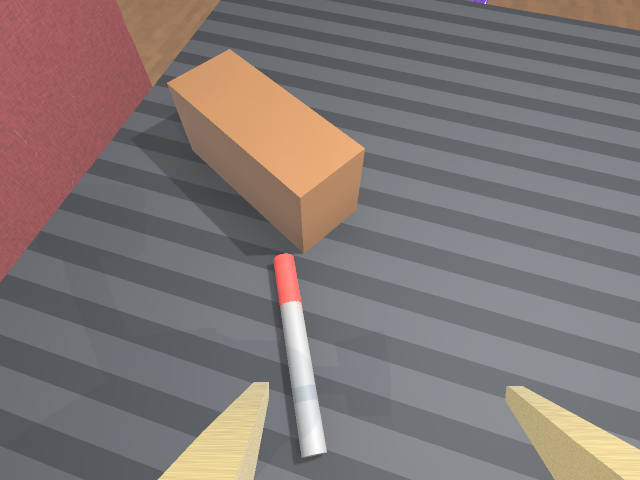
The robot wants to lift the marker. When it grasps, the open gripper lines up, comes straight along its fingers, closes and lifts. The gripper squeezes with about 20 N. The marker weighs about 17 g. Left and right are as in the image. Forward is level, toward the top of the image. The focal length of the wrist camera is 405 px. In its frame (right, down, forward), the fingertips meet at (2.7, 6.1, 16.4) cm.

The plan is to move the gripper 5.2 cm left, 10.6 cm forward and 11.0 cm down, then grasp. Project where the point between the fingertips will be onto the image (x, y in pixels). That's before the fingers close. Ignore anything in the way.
(287, 272)

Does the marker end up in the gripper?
Yes.
